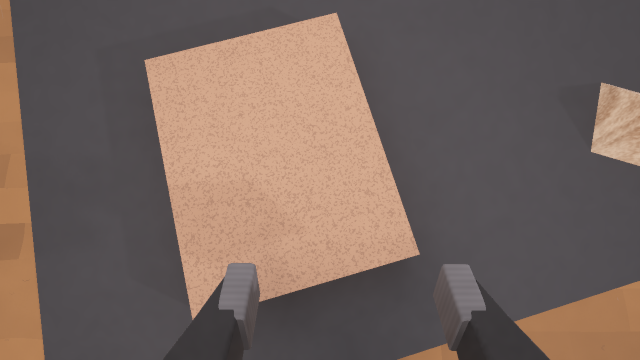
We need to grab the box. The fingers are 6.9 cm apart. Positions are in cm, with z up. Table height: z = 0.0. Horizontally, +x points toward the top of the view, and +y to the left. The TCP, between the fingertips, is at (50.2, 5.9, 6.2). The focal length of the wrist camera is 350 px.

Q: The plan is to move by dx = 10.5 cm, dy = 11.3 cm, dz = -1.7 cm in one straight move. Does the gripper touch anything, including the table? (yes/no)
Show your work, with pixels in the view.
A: Path of the gripper's tip: (347, 279) to (117, 62)
Height above the table: 6.2 cm to 4.5 cm
Nothing is in the way.
Answer: no

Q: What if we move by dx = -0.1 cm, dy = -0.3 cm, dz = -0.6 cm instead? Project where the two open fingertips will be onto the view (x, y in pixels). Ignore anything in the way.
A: (268, 282) and (439, 283)

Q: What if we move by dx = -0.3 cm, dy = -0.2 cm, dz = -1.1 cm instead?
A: (266, 286) and (433, 287)
